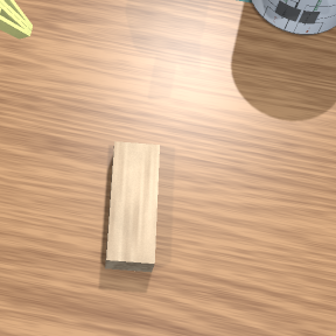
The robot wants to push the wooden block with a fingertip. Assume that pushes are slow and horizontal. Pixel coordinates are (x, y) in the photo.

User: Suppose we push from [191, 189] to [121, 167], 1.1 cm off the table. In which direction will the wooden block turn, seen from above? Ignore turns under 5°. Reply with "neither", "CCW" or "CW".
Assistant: CCW

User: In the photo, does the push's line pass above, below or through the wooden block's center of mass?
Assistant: Above it

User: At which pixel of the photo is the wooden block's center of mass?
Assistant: [132, 205]

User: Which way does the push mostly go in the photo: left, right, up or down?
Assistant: left
